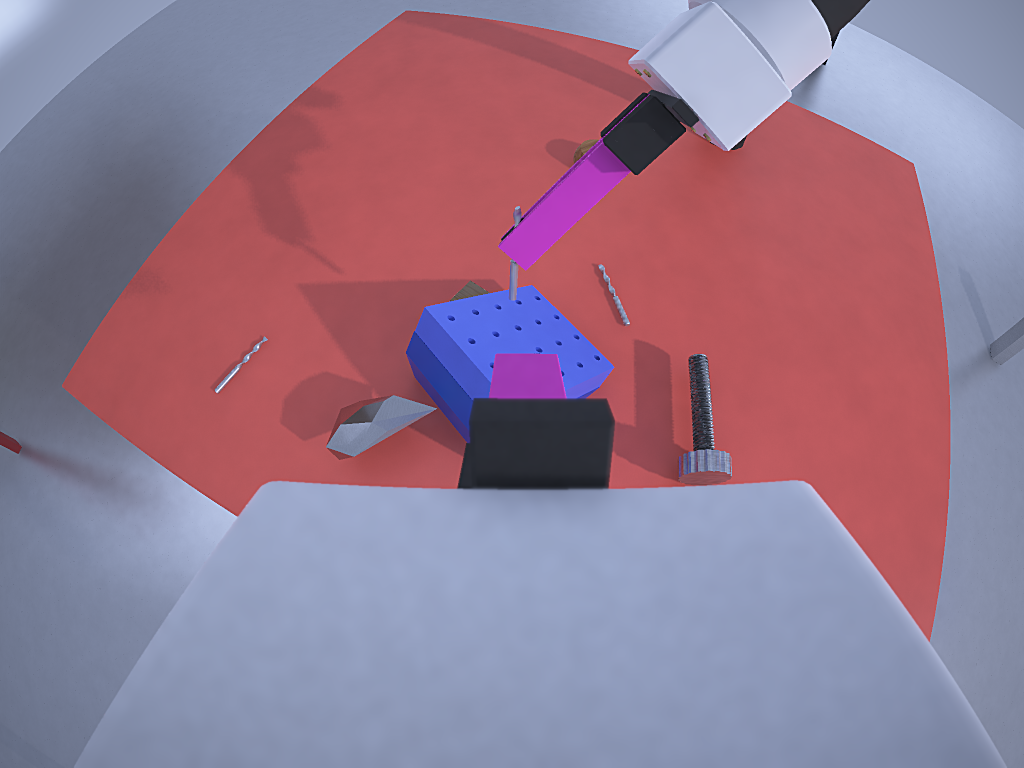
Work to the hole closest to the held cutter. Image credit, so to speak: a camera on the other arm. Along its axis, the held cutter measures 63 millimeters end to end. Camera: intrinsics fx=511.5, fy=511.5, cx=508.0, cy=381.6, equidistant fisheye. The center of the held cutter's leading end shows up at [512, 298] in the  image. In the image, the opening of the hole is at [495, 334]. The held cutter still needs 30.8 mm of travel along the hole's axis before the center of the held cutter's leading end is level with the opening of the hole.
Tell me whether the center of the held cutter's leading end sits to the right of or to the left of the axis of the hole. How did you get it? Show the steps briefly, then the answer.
Leading end at [512, 298], hole at [495, 334]
Gap along the axis ≈ 30.8 mm
Pushed straight in, it lands at [493, 334]
Its miss has a component of 2.0 px left
Scale that way ≈ 1.53 px/mm
Offset = 2.0 / 1.53 = 1.3 mm
Answer: Left

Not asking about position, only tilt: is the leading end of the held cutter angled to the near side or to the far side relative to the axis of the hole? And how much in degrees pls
8° to the far side

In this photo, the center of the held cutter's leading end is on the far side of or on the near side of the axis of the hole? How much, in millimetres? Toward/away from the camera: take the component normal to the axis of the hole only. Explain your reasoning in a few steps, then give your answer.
Leading end at [512, 298], hole at [495, 334]
Gap along the axis ≈ 30.8 mm
Pushed straight in, it lands at [493, 334]
Its miss has a component of 1.5 px to the near side
Scale that way ≈ 0.88 px/mm
Offset = 1.5 / 0.88 = 1.7 mm
Answer: 1.7 mm to the near side

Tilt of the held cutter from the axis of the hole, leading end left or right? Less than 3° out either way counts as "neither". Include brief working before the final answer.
Leading end at [512, 298]
50 mm back along its center line: [516, 228]
If it were straight, that would be at [548, 233]
The difference has a component of 30.2 px left
At about 1.77 px/mm, that's 30.2 / 1.77 = 17.1 mm
Its tail end leans asin(17.1 / 50) = 20° that way, so its leading end points right
Answer: Right
